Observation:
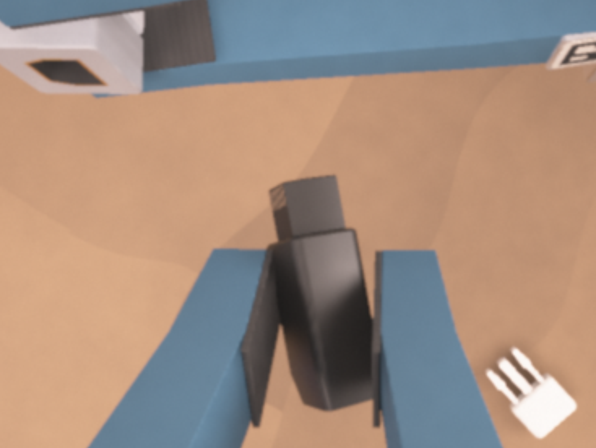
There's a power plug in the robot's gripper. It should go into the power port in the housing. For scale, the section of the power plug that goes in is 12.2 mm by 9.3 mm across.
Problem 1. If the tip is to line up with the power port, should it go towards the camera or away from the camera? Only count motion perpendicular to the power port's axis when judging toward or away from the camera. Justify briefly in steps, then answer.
Tip at (299, 183), power port at (65, 72)
Gap along the axis ≈ 20.3 mm
Pushed straight in, it lands at (300, 72)
Its miss has a component of 26.0 px towards the camera
Scale that way ≈ 1.9 px/mm
Offset = 26.0 / 1.9 = 13.7 mm
Final answer: away
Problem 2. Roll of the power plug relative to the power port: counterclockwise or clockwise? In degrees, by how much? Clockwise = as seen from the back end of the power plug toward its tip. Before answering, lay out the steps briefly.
Across its tip, its midline runs from (275, 186) to (323, 180)
Matched to the power port, that would run from (274, 187) to (325, 178)
So it's rolled about 27° clockwise
Final answer: clockwise, 27°
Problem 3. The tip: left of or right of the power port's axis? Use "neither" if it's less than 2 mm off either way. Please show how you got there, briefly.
Tip at (299, 183), power port at (65, 72)
Gap along the axis ≈ 20.3 mm
Pushed straight in, it lands at (300, 72)
Its miss has a component of 235.8 px right
Scale that way ≈ 5.77 px/mm
Offset = 235.8 / 5.77 = 40.9 mm
Final answer: right
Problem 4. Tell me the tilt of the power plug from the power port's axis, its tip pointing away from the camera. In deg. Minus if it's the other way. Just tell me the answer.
-3
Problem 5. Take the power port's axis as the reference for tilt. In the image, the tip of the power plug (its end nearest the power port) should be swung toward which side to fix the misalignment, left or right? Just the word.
right
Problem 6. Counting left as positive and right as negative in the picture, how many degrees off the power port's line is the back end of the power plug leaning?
-12°
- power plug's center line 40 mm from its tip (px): (339, 398)
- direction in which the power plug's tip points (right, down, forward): [-0.18, -0.98, -0.07]
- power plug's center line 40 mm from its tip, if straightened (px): (297, 406)
